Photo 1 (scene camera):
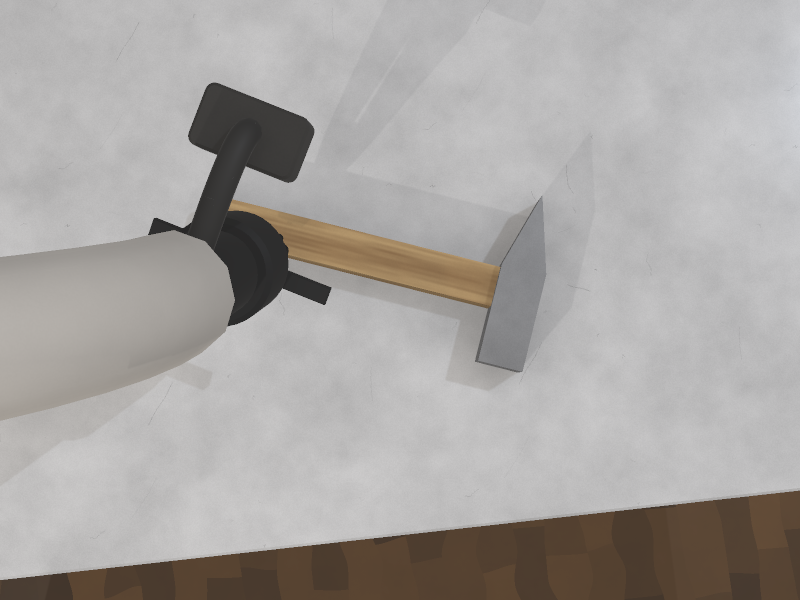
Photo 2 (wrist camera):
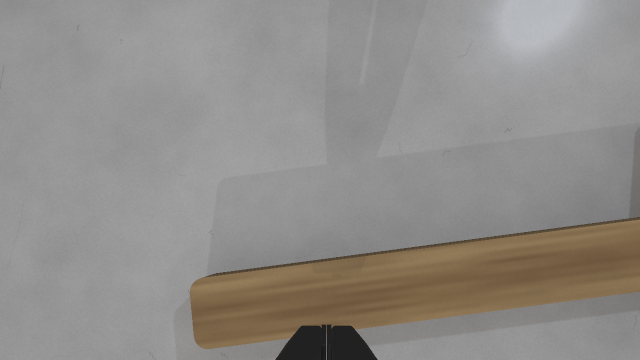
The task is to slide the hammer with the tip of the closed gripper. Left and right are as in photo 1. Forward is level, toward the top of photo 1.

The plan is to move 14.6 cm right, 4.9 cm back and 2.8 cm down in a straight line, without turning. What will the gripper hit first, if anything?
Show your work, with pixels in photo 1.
Path of the gripper's tip: (269, 246) to (491, 324)
Height above the table: 3.7 cm to 0.9 cm
After 13.9 cm, a finger hits the hammer at (487, 322).
Answer: The hammer
